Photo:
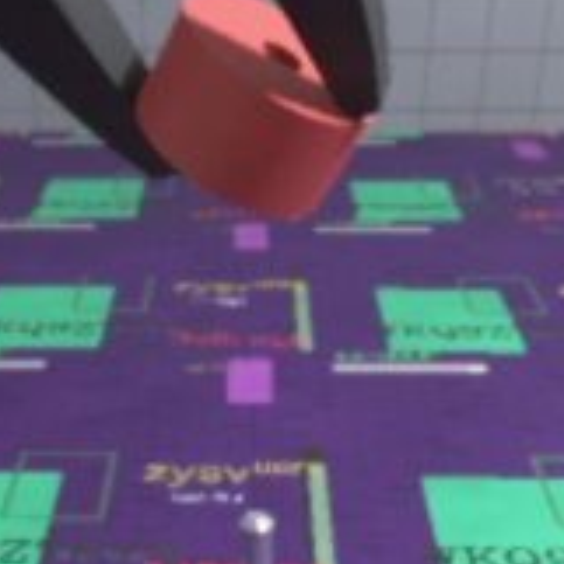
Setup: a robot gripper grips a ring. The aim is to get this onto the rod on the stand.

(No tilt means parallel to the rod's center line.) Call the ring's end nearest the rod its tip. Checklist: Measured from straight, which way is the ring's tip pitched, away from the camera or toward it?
The tip is pitched 13° away from the camera.

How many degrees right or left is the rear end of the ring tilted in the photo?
27° right.

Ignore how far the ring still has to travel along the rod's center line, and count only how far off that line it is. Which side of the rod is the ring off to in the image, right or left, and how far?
Left, 6.6 mm

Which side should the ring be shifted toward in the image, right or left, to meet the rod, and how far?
Right, 6.6 mm
